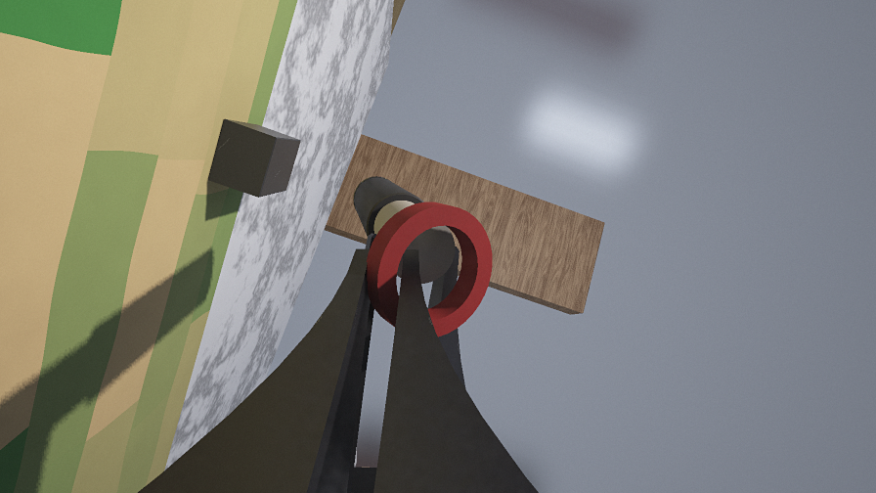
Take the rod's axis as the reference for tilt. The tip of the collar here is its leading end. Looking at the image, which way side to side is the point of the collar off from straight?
Left
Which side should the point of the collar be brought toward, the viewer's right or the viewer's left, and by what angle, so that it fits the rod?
The viewer's right, 20.5°
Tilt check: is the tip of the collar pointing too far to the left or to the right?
left
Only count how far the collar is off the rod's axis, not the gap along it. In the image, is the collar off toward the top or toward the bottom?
Bottom
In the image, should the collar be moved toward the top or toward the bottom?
Top
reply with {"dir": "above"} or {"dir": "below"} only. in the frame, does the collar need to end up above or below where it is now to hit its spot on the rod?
{"dir": "above"}
